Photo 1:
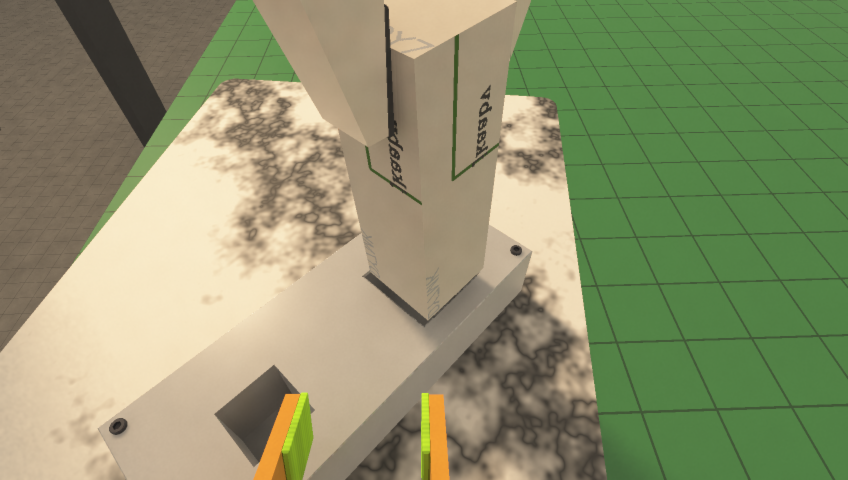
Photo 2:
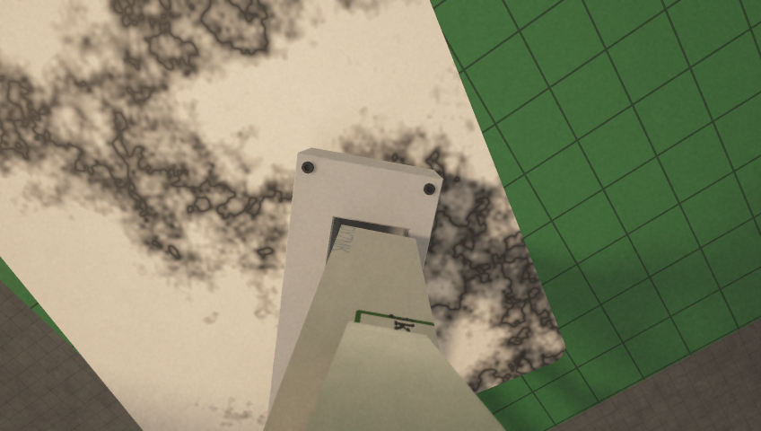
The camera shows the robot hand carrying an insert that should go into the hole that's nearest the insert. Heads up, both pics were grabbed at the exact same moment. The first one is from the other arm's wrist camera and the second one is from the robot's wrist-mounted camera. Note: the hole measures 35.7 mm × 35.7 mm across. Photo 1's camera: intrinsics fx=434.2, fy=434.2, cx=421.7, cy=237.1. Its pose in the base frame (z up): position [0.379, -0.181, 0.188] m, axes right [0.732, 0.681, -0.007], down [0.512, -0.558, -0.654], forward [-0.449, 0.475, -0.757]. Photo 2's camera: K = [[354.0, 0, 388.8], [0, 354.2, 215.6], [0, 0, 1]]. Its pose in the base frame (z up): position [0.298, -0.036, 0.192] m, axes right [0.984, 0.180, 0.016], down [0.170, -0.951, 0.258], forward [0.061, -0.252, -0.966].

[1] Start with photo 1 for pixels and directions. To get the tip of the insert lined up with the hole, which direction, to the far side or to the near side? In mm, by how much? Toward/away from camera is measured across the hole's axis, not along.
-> far side, 2.3 mm
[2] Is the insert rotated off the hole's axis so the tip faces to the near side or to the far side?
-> far side
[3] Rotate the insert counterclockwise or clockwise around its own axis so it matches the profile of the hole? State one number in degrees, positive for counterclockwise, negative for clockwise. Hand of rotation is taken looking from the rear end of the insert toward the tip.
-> 1
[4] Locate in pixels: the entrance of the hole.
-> (421,274)
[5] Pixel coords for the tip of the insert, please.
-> (426,269)
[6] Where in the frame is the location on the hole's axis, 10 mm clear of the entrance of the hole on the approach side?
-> (421,260)
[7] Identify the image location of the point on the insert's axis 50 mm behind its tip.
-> (422,184)
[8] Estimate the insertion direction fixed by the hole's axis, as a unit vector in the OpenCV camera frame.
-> [0.01, 0.65, 0.76]
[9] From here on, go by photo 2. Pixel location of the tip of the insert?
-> (371,265)
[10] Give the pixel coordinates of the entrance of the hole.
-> (365,258)
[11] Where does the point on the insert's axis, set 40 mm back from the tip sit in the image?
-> (367,313)
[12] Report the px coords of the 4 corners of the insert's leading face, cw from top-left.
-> (341,224), (415,238), (399,303), (329,291)
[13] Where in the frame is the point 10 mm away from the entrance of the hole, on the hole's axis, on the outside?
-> (364,267)
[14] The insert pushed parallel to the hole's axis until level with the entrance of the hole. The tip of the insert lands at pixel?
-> (372,260)
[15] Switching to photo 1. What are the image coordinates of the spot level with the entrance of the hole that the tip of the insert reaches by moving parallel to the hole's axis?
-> (426,278)
